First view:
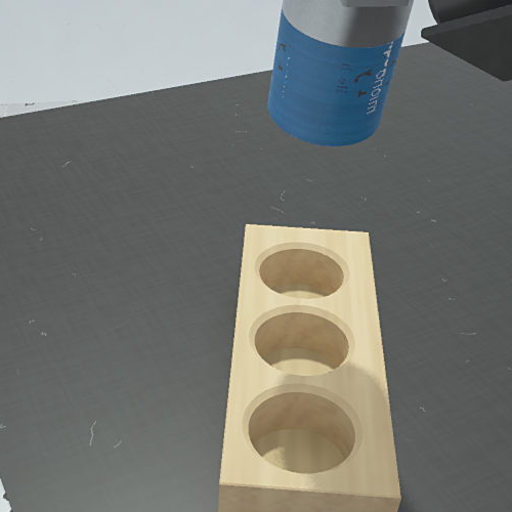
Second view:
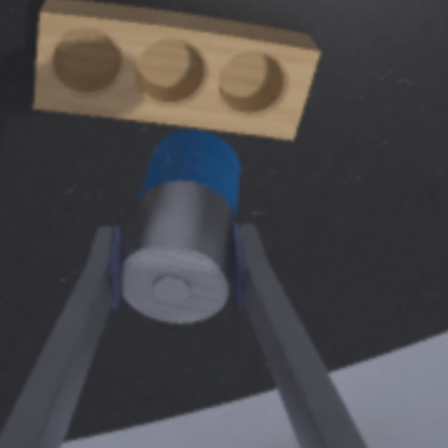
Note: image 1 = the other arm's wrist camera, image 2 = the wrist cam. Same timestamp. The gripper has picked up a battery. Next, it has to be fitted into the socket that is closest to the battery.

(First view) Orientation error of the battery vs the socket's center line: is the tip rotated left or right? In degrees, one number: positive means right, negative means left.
-4
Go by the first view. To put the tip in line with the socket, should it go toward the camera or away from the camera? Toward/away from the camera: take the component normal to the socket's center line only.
Toward
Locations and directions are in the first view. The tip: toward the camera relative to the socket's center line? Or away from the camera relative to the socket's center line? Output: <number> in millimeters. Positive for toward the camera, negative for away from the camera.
-5.3
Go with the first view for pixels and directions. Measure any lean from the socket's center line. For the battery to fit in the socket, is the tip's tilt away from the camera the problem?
Yes
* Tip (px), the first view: (323, 111)
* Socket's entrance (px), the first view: (302, 338)
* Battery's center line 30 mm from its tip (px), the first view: (343, 16)
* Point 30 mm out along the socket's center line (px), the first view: (310, 270)
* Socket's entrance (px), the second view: (170, 73)
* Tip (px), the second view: (195, 166)
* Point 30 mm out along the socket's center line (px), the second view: (173, 101)
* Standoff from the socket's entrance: 83.7 mm
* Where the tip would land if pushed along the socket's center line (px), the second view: (181, 72)
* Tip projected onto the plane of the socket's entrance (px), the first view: (298, 328)
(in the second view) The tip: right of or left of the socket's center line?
Right
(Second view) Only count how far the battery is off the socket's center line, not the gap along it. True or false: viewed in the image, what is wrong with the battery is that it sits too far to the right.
True
